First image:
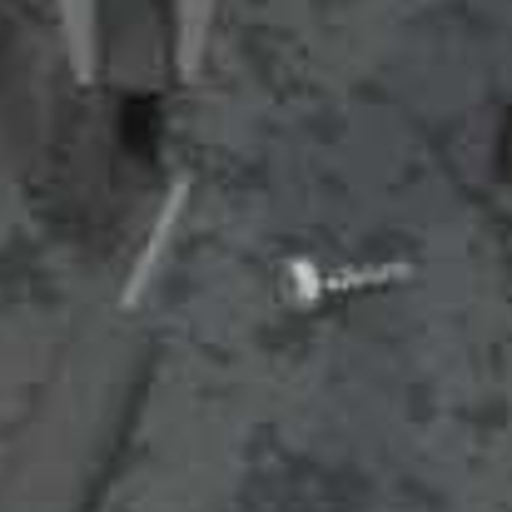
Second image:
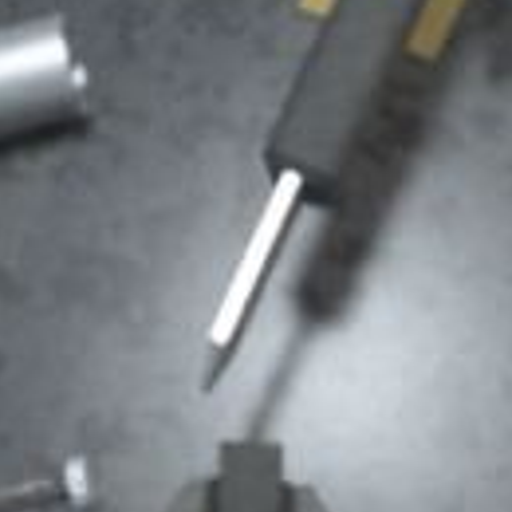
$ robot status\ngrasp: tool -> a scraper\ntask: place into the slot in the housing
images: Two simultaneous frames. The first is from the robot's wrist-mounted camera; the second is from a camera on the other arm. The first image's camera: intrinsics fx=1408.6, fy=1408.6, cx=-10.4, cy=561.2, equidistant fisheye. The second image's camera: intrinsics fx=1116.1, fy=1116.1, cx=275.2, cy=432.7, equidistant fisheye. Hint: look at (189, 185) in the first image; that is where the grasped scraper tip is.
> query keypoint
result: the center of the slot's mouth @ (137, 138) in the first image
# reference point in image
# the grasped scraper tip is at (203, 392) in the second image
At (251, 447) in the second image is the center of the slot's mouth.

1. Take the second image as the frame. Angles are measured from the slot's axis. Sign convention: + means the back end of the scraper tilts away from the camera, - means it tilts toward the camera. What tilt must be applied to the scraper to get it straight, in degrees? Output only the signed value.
+4
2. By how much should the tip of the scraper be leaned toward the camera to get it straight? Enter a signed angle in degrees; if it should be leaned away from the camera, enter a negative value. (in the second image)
4°
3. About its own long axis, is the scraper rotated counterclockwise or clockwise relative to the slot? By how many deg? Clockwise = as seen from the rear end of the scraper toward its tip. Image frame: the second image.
Clockwise, 5 deg
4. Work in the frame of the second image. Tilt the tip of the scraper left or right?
Right
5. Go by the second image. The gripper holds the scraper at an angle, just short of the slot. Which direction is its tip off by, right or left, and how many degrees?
Left, 21 degrees
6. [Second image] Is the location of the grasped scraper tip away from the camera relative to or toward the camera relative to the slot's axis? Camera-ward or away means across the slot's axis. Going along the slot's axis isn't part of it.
Away
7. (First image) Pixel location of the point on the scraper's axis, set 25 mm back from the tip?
(141, 291)
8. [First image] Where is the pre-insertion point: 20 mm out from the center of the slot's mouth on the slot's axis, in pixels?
(145, 229)
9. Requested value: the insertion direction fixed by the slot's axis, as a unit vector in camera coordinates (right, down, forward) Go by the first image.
[0.00, -0.88, 0.47]
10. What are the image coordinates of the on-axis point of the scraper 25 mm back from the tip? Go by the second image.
(267, 249)
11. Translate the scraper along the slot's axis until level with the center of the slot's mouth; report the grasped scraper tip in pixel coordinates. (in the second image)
(201, 445)
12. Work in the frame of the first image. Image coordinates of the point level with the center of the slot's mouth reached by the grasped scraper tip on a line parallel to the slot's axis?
(185, 148)
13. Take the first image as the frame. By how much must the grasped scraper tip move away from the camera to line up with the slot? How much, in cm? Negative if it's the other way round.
-0.33
